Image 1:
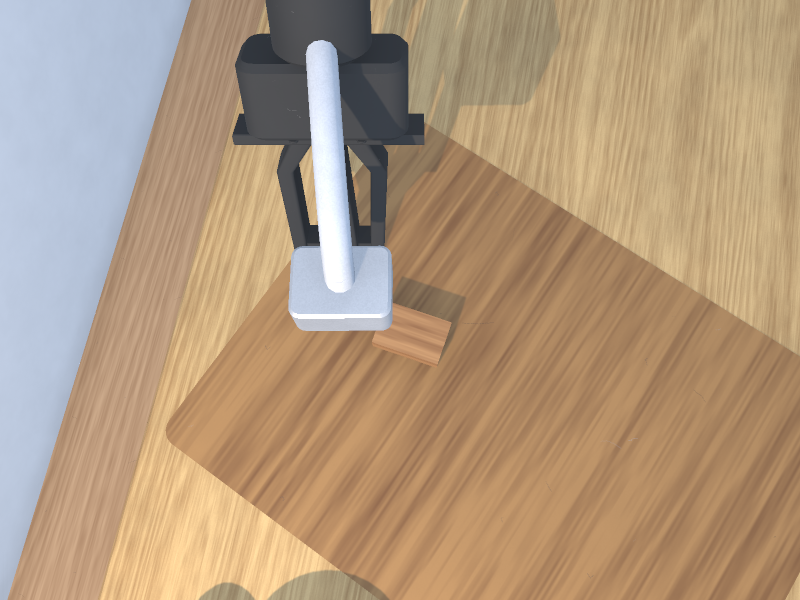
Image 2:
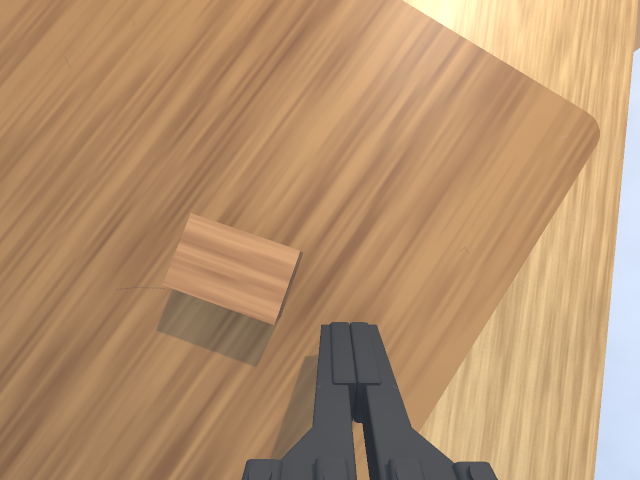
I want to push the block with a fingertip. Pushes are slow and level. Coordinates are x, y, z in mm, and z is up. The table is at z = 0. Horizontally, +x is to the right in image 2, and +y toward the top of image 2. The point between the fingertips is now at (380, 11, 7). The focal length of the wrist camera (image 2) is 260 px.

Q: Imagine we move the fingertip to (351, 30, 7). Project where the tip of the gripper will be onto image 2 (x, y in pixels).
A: (273, 291)

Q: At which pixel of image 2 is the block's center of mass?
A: (238, 267)

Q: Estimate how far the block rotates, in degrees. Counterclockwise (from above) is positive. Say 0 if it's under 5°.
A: 0

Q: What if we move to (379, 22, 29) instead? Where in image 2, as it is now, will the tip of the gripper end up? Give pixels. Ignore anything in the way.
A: (350, 323)

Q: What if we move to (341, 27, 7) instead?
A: (246, 298)

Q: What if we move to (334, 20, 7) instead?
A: (228, 316)
